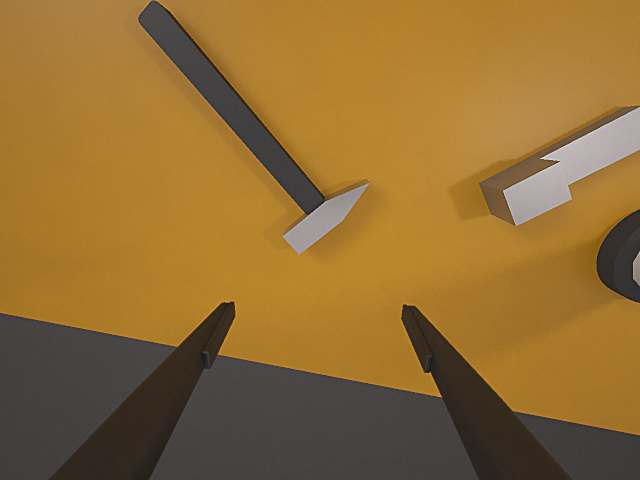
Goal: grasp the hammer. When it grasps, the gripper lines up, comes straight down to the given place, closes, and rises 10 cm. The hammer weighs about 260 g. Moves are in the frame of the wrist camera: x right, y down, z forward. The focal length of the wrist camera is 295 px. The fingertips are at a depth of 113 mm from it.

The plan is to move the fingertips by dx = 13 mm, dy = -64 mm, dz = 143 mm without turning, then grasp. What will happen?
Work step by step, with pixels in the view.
Open fingertips: (297, 196) and (370, 197)
Their height above the table: -2 mm
Way in: a finger hits the hammer at (294, 197).
Answer: A finger hits the hammer on the way in.

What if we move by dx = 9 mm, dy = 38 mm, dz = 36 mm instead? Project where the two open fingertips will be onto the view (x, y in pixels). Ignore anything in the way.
(274, 367) and (400, 369)

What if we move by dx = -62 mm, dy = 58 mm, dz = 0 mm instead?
(74, 460) and (240, 463)

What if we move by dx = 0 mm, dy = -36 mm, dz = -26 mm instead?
(210, 206) and (426, 210)

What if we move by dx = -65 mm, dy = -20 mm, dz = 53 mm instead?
(148, 251) and (261, 253)

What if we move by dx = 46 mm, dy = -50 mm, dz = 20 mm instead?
(348, 187) and (489, 190)

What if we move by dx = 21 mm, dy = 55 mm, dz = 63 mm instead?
(301, 376) and (408, 378)

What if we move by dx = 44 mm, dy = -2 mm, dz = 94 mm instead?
(336, 274) and (427, 276)

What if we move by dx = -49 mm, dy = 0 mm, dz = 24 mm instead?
(145, 296) and (282, 298)
